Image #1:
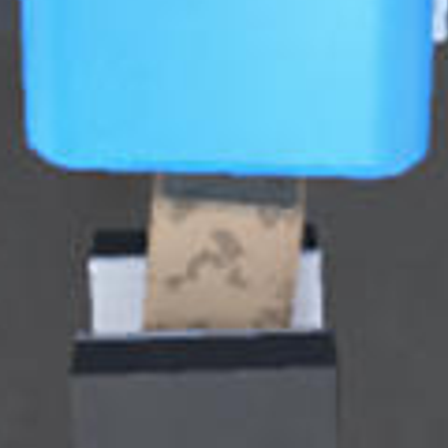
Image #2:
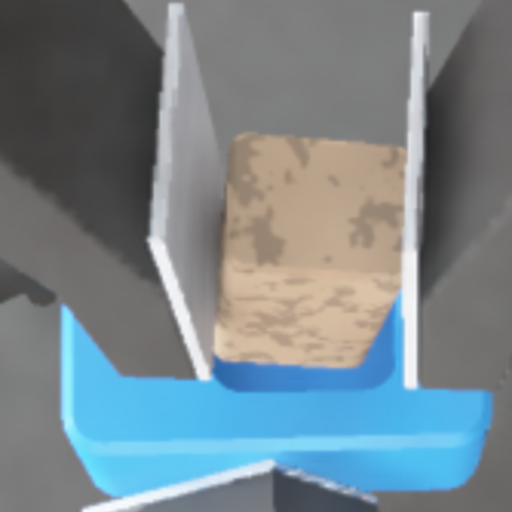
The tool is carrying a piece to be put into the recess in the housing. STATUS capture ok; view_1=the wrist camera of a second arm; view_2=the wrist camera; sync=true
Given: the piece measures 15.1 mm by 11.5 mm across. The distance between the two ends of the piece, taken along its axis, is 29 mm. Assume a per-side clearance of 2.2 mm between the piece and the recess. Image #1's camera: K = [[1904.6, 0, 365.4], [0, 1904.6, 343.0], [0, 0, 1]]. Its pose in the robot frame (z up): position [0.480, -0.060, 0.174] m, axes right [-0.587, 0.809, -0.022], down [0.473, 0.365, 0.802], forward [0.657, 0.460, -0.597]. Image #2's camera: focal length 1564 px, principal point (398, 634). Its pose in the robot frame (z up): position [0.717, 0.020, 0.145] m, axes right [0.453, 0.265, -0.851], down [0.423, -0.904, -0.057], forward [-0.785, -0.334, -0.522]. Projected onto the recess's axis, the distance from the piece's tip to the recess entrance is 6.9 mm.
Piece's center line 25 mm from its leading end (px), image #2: (315, 224)
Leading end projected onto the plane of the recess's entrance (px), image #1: (231, 76)
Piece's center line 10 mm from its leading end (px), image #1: (220, 275)
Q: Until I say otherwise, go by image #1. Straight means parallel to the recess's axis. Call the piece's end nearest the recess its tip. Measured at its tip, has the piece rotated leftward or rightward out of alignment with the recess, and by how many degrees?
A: Rightward, 5°
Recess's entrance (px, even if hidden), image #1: (255, 73)
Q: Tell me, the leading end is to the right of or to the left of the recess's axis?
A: Left
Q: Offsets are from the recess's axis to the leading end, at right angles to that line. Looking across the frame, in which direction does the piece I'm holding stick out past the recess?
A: To the left.
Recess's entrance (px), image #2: (302, 318)
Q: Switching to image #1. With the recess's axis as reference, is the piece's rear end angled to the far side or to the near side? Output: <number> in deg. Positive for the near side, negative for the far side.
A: -7
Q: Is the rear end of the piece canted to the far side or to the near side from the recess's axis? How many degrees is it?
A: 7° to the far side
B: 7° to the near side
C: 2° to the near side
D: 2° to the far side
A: A
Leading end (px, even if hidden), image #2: (290, 309)
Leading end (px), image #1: (231, 162)
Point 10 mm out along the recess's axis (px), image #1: (254, 196)
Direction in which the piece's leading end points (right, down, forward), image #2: [-0.15, 0.08, 0.99]
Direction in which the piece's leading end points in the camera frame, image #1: [0.13, -0.85, -0.50]
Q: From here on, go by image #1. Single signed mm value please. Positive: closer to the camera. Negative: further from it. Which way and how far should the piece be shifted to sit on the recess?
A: -1
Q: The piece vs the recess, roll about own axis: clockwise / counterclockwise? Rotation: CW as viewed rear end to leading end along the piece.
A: Clockwise
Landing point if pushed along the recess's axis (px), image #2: (292, 334)
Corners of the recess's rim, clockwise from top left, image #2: (206, 247), (393, 244), (399, 389), (208, 393)
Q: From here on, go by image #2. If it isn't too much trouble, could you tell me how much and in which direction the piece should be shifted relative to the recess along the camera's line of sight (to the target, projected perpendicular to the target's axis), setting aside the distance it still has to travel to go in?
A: 2 mm away from the camera
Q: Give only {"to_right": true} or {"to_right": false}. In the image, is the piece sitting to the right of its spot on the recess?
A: {"to_right": false}
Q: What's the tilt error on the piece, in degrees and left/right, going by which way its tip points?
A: 6° left
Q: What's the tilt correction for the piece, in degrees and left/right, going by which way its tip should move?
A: 6° right
